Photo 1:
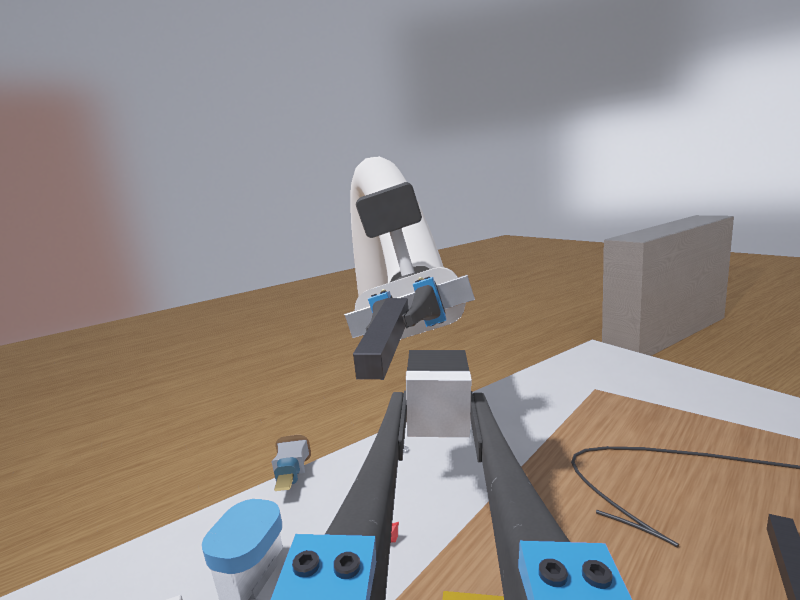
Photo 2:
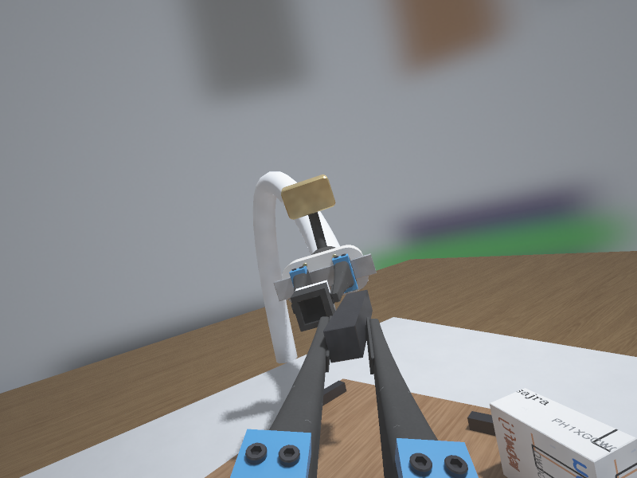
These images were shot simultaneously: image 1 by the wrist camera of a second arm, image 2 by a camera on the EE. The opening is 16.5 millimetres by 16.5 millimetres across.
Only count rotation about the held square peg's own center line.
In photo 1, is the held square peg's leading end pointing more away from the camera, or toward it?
toward
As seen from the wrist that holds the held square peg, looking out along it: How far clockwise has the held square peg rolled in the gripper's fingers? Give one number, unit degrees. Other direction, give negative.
-15
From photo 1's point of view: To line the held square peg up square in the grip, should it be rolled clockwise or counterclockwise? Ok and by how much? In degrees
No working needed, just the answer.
15° counterclockwise
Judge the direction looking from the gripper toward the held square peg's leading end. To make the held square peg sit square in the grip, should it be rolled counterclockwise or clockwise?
clockwise
